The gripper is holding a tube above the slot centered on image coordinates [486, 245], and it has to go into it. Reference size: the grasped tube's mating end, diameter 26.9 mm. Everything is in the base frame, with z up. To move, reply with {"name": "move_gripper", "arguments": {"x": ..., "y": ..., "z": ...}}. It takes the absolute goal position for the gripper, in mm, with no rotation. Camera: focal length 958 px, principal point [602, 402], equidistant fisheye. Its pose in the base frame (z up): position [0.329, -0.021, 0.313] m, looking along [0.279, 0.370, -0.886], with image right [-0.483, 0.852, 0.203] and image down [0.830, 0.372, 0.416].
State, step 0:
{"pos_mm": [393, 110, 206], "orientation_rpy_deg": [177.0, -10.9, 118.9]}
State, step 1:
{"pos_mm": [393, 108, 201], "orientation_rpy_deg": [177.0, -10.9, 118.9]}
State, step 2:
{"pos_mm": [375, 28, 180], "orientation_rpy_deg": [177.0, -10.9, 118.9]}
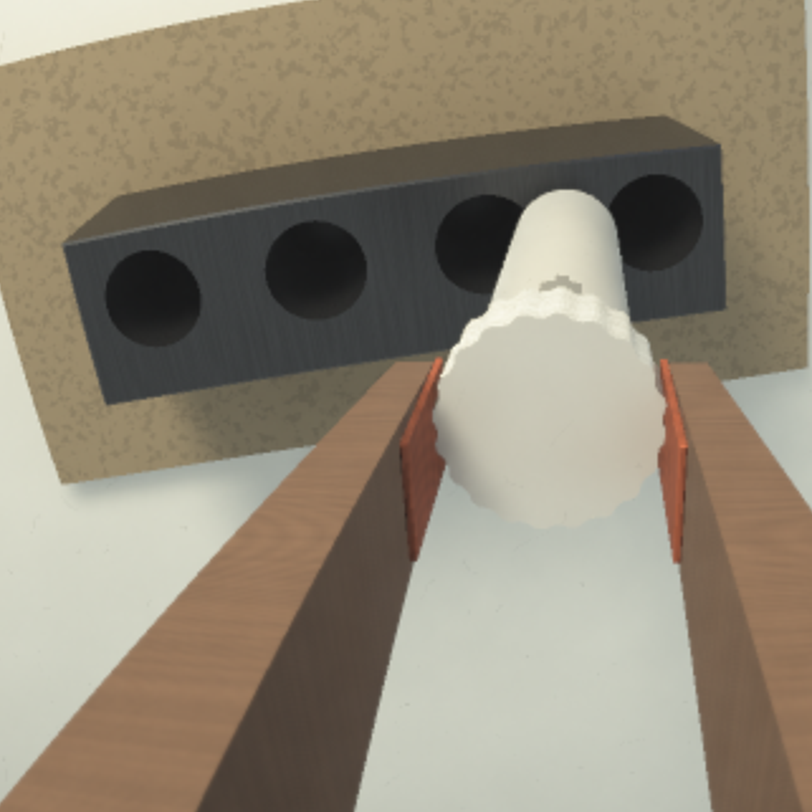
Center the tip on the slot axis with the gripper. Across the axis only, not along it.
{"name": "move_gripper", "arguments": {"x": 387, "y": 11, "z": 180}}
